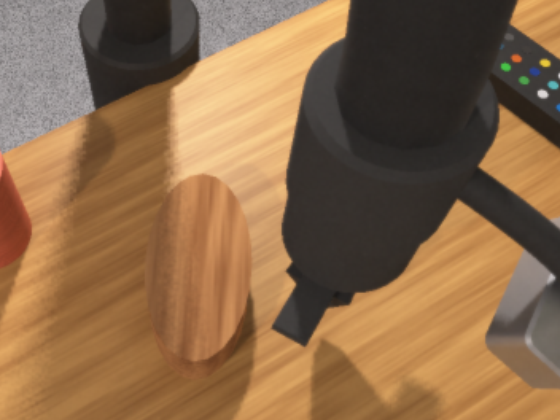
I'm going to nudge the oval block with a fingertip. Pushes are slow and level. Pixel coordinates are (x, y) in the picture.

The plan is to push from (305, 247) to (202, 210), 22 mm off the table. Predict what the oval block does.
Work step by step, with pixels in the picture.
In the picture, it goes mostly left.
The center of mass is at (198, 274).
The push's line passes above the center of mass.
Pushing left, above the center of mass, turns it counterclockwise.
Answer: It slides, and turns counterclockwise by about 30° (seen from above).
